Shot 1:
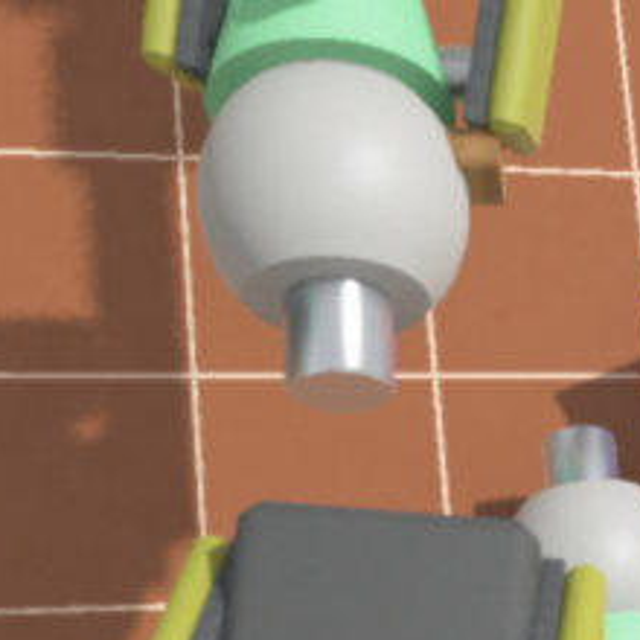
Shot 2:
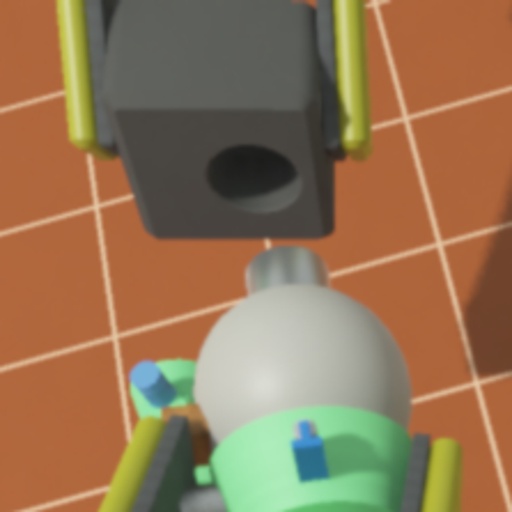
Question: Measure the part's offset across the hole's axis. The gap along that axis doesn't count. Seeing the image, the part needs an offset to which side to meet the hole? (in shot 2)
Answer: The left
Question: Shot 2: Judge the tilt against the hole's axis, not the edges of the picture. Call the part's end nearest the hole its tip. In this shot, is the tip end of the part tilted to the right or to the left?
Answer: It's tilted to the left.
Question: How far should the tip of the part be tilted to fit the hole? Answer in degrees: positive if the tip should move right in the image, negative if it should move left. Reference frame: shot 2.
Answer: +7°
